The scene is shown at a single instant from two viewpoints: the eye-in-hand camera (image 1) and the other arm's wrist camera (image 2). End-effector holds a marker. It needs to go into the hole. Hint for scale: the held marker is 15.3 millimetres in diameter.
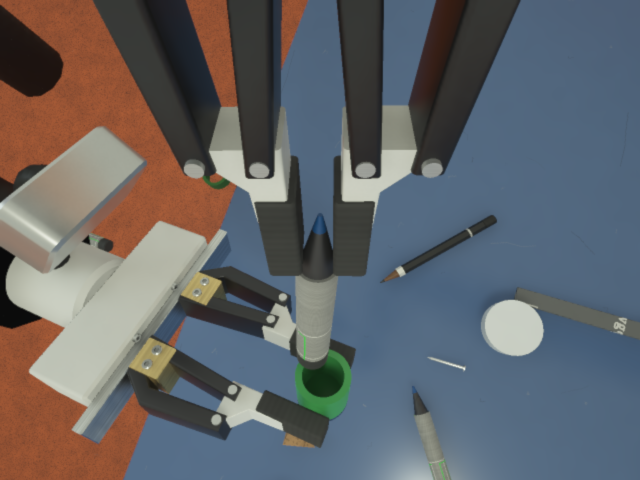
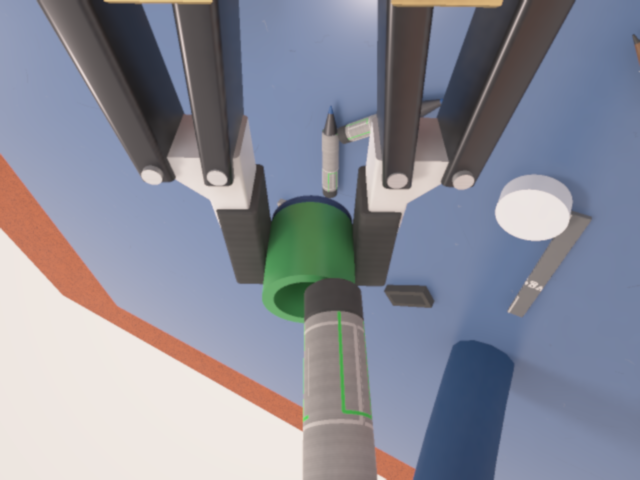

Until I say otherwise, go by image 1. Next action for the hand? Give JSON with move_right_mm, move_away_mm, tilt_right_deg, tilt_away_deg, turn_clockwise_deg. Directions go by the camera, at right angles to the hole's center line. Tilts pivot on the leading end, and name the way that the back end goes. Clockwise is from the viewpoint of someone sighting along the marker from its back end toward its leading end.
{"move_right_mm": 5.2, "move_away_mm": -9.5, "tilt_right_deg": -2, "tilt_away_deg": -1, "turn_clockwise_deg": 0}
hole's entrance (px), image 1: (323, 375)
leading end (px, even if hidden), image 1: (312, 355)
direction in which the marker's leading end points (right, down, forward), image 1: [-0.04, 0.63, 0.77]
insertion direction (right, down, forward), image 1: [0.00, 0.62, 0.79]
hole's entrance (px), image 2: (308, 301)
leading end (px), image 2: (332, 291)
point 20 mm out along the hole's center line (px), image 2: (305, 368)
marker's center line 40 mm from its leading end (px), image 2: (338, 456)
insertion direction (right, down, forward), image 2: [0.02, -0.77, 0.63]
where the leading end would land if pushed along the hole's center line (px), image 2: (332, 285)
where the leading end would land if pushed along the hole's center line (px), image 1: (312, 356)
